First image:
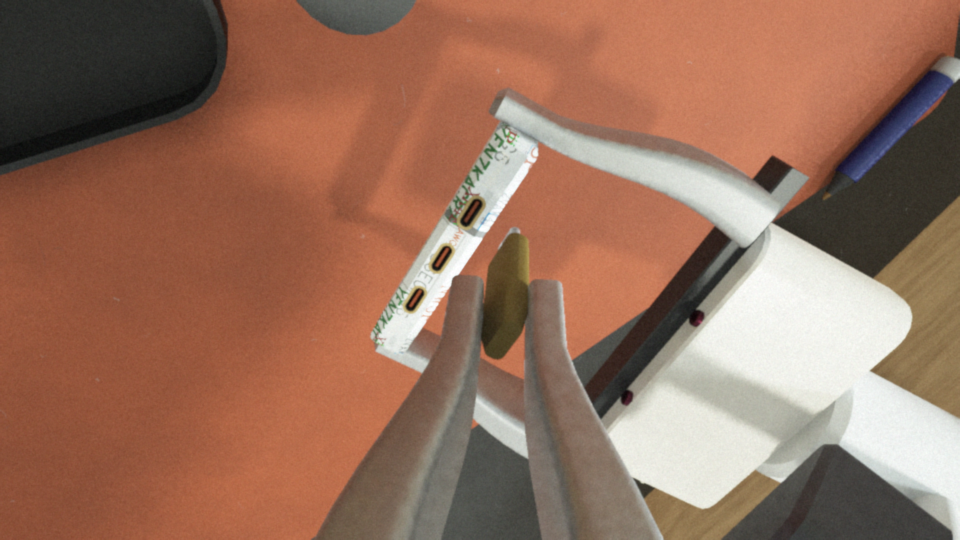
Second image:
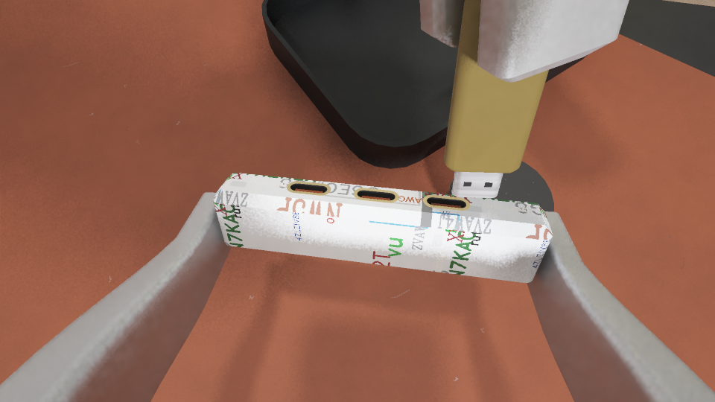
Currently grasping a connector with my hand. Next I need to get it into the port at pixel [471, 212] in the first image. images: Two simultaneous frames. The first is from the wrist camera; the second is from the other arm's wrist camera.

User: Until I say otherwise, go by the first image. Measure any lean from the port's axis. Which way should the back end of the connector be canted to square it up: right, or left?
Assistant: It should be canted left.
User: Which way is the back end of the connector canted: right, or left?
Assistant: It's canted right.
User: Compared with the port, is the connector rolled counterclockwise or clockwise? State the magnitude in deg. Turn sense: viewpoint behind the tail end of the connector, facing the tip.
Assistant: counterclockwise, 3°
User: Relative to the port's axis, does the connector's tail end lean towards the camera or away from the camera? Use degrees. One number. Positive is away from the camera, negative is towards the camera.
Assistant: 4
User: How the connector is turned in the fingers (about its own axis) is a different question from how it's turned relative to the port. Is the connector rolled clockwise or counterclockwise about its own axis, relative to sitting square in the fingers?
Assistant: clockwise
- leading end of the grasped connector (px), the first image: (508, 240)
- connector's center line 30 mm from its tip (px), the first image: (504, 312)
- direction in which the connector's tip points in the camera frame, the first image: [0.08, -0.52, 0.85]
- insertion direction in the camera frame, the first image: [0.12, -0.45, 0.88]
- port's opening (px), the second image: (446, 202)
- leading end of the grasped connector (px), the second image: (474, 193)
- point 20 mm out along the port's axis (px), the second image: (462, 121)
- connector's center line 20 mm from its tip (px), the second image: (495, 94)
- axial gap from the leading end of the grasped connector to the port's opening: 10.6 mm
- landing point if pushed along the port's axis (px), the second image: (463, 235)
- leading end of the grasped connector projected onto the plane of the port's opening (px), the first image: (511, 224)
